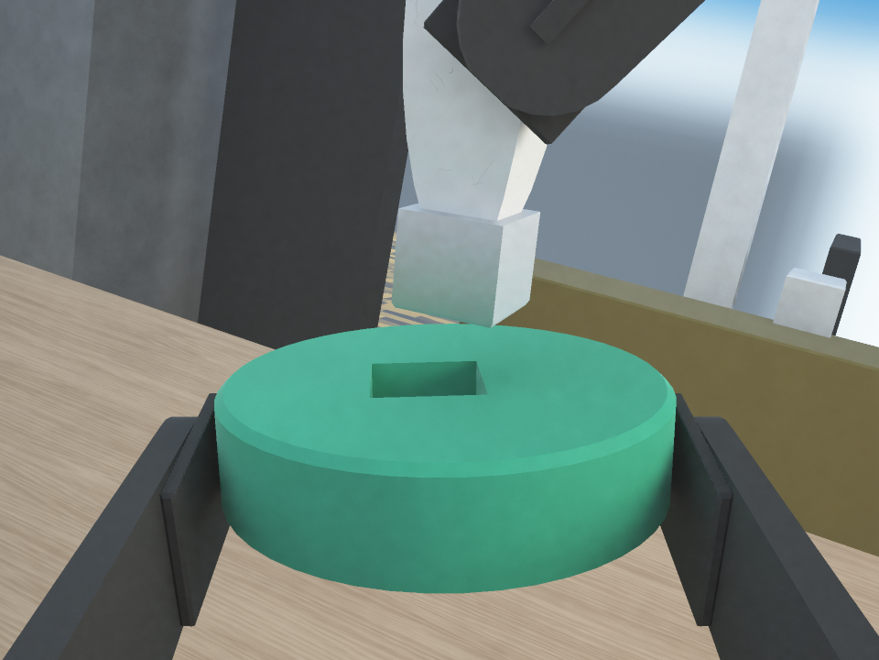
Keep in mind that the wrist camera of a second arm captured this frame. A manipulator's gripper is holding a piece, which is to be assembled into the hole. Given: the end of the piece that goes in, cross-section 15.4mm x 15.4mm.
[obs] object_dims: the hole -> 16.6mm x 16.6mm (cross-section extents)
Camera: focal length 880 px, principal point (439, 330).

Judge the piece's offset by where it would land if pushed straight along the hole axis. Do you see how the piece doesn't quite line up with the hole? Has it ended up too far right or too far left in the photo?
It's ended up too far right.
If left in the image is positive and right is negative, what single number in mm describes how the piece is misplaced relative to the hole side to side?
-5.4 mm
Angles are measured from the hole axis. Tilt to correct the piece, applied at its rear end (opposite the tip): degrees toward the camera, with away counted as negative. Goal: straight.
-3°
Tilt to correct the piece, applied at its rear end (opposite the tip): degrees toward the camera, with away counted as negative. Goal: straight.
-3°
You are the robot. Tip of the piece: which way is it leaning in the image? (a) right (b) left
b
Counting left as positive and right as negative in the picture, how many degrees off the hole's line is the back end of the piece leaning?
-6°
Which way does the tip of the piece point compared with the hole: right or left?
Left
